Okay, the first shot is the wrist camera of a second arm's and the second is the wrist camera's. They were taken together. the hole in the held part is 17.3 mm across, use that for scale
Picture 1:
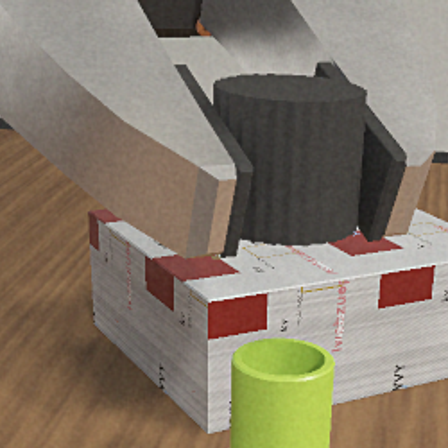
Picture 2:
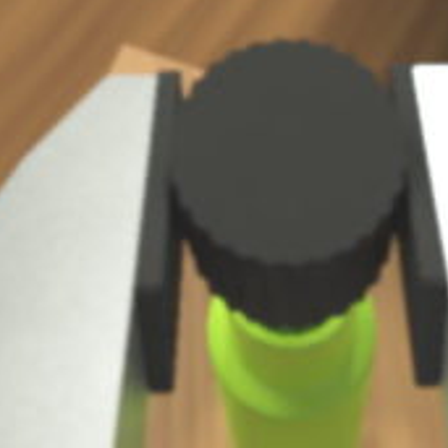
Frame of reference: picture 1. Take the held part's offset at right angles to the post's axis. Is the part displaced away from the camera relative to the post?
Yes
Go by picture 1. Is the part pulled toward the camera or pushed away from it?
pushed
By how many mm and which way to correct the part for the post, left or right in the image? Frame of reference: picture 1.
0.6 mm right
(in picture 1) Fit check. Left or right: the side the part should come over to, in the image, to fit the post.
Right
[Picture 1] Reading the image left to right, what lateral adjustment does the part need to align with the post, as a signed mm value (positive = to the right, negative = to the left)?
+0.6 mm
